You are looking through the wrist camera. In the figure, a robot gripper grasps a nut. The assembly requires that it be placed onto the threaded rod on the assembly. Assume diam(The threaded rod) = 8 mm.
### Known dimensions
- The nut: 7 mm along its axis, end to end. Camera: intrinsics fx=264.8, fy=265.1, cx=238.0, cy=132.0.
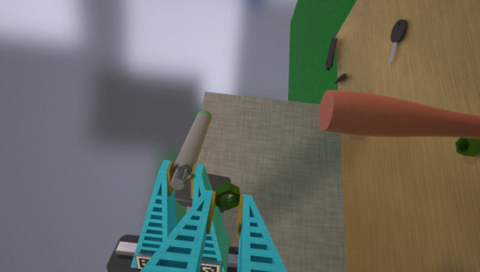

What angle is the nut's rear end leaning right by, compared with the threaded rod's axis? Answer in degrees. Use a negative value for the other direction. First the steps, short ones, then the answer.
Leading end at (226,191)
10 mm back along its center line: (228,204)
If it were straight, that would be at (225,204)
The difference has a component of 3.1 px right
At about 1.9 px/mm, that's 3.1 / 1.9 = 1.6 mm
Its rear end leans asin(1.6 / 10) = 9° that way, so its leading end points left
Final answer: 9
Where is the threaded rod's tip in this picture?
(177,184)
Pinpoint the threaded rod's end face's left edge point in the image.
(170,182)
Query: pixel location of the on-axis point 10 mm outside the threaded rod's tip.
(172,196)
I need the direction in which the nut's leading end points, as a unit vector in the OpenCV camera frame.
[-0.12, -0.47, 0.87]
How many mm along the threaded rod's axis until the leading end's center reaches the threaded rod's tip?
1.4 mm
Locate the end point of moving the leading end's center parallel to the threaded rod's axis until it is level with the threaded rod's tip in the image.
(227,190)
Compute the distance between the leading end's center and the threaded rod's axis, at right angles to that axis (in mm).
28.1 mm
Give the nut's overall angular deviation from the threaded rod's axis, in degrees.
9°
